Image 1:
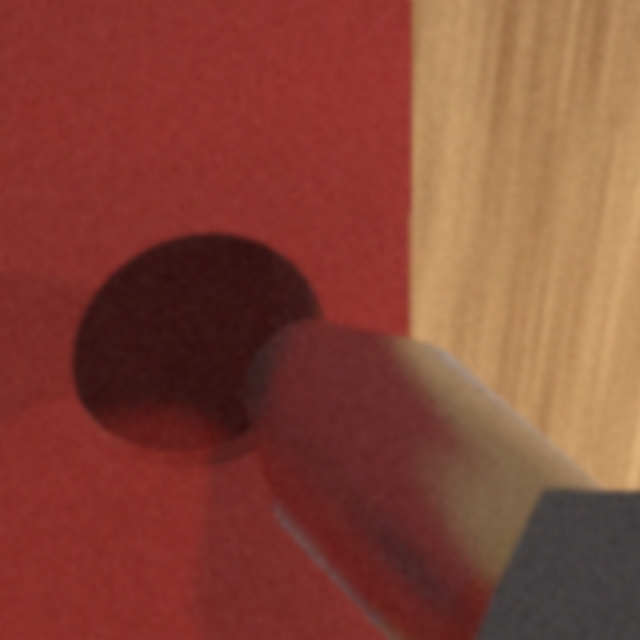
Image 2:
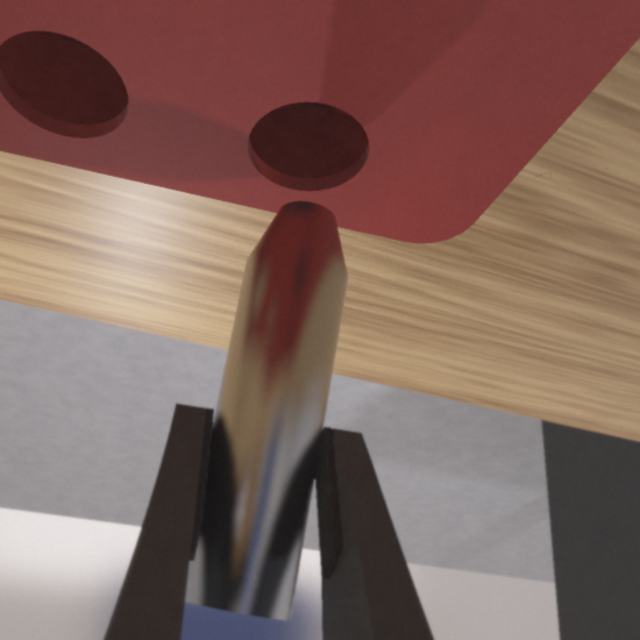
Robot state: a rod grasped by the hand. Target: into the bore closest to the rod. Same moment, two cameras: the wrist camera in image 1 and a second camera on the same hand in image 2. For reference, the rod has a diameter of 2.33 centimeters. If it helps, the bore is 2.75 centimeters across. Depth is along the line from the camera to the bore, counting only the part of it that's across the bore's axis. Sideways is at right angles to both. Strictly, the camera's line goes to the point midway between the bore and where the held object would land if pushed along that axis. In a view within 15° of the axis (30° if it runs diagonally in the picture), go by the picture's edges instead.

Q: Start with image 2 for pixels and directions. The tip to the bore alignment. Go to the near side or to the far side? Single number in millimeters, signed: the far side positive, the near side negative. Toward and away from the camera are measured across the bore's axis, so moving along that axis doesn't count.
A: -7.0

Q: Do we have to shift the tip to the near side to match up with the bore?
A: yes

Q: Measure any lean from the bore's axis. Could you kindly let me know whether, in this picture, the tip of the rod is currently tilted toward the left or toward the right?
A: The tip is tilted toward the right.

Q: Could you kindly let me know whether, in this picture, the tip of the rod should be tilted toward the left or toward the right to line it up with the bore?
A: The tip should be tilted toward the left.

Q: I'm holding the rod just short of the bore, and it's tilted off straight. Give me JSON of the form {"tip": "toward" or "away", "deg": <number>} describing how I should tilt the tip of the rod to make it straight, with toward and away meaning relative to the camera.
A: {"tip": "away", "deg": 8}
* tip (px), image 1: (303, 377)
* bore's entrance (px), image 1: (203, 355)
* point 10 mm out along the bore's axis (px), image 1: (233, 398)
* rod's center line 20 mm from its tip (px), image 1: (407, 479)
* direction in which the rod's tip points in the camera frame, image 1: [-0.60, -0.57, 0.56]
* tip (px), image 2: (307, 217)
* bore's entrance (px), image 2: (308, 150)
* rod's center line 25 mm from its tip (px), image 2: (288, 318)
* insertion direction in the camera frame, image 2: [0.07, -0.93, 0.36]
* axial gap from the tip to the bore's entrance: 12.9 mm
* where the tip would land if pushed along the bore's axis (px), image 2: (309, 172)
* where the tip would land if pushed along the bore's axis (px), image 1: (261, 323)
